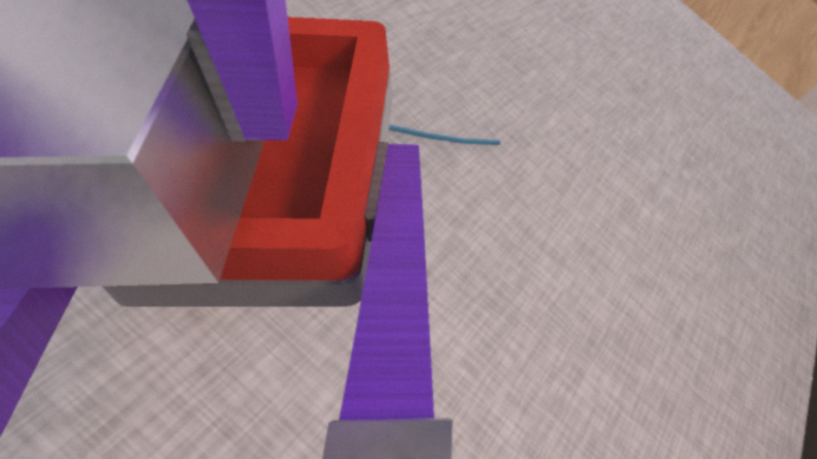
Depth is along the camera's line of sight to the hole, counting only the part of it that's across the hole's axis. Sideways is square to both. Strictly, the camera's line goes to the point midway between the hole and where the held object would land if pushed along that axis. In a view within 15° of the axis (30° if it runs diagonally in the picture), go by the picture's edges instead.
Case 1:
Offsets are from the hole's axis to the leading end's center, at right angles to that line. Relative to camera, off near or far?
Near
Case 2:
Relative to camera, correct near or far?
Far
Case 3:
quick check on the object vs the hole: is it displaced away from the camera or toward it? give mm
toward the camera, 7.3 mm
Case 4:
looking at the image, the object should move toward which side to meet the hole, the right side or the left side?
the right side
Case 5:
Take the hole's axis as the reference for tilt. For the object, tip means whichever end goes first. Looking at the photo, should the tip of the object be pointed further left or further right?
It should be pointed further left.
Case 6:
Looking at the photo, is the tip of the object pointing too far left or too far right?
It's pointing too far right.
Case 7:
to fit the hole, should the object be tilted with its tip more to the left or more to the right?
left
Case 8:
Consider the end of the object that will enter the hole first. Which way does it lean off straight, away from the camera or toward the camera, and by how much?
Toward the camera, 3°
